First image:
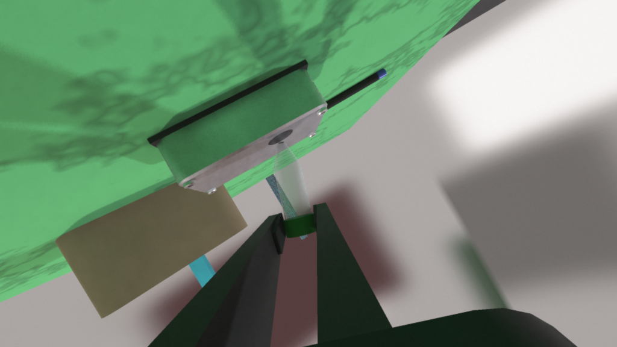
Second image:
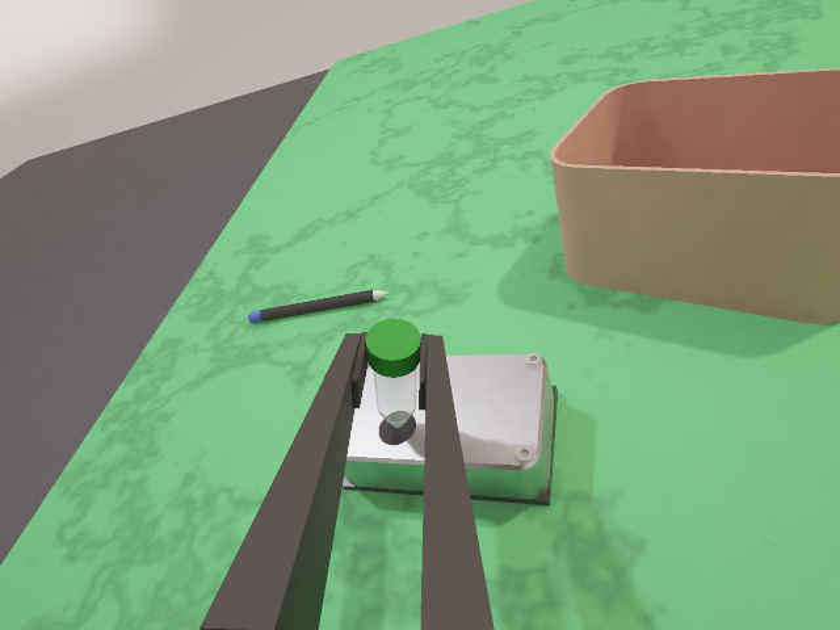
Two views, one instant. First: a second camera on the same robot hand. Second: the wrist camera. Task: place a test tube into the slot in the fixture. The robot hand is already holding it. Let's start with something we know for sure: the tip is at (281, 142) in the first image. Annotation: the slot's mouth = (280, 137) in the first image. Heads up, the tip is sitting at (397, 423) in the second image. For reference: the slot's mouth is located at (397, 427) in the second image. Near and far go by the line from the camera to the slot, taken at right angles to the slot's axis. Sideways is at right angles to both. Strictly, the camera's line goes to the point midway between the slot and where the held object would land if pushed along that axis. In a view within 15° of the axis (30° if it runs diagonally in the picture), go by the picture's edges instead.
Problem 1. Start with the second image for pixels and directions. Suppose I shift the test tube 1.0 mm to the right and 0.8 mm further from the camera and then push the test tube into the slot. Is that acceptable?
No. That move goes the wrong way. Tilt the test tube's tail end 14° to the left and 10° further from the camera, pivoting on its tip. Shift the test tube 1.0 mm to the left and 0.8 mm further from the camera. Then push it straight in.
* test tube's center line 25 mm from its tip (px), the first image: (290, 182)
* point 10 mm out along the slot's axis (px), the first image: (289, 151)
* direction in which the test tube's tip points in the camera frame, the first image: [-0.24, -0.97, 0.09]
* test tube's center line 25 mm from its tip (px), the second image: (395, 389)
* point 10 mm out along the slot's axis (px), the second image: (389, 414)
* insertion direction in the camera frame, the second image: [0.30, 0.68, 0.67]
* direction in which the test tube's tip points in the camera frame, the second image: [0.00, 0.69, 0.72]
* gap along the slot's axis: 2.9 mm
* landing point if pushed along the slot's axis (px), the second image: (399, 427)
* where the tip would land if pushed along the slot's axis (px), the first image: (278, 138)
